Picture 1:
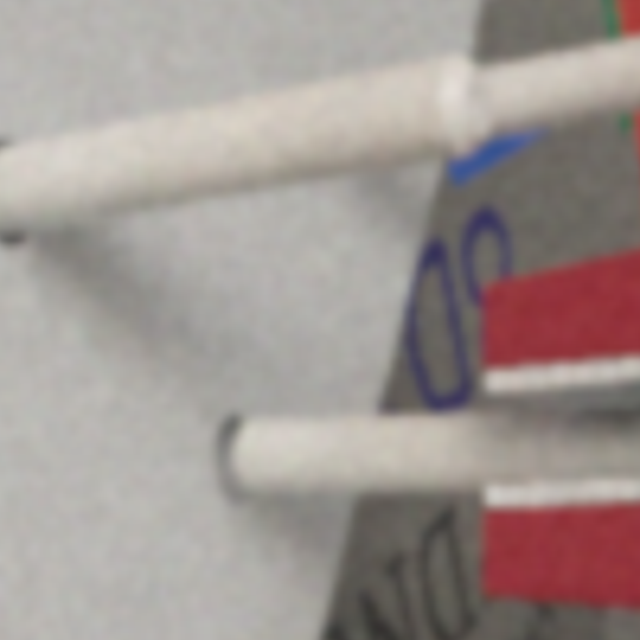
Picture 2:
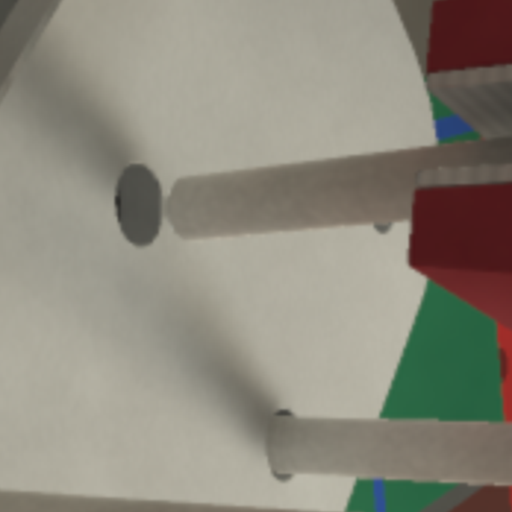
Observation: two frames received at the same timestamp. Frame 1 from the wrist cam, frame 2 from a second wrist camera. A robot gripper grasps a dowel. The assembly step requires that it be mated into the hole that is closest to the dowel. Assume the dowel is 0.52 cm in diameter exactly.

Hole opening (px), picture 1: (238, 459)
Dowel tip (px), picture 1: (243, 457)
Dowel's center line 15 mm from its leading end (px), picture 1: (434, 453)
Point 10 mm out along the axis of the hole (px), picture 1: (358, 451)
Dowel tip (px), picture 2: (177, 210)
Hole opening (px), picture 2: (139, 204)
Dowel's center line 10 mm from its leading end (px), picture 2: (290, 197)
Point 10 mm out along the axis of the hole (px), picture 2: (251, 197)
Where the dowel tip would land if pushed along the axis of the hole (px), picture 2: (156, 211)
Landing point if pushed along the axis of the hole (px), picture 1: (220, 458)
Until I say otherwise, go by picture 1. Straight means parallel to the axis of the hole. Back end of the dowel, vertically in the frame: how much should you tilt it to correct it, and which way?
3°, up
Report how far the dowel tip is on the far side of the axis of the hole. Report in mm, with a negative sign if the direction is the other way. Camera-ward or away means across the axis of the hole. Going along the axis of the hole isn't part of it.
-2.4
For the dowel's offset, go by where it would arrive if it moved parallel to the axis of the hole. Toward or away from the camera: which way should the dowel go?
Away from the camera
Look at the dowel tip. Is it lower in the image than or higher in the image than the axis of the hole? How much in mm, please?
0.2 mm higher
